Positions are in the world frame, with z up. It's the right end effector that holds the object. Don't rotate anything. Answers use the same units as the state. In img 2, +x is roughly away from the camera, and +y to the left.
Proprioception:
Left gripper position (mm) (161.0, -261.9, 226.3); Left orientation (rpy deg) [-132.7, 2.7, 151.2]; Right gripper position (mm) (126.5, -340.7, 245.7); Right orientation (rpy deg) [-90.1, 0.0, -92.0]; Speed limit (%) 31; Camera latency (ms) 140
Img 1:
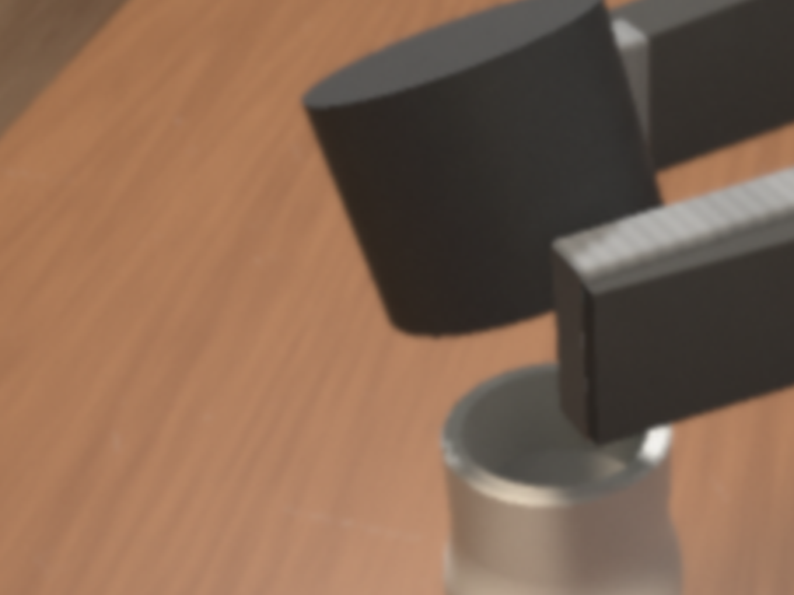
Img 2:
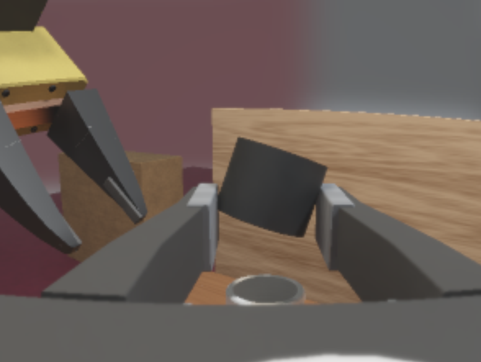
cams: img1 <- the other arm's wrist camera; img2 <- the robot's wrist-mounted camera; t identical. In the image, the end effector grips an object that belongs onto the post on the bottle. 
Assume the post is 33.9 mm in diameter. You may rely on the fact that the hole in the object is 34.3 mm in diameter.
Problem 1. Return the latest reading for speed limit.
31%
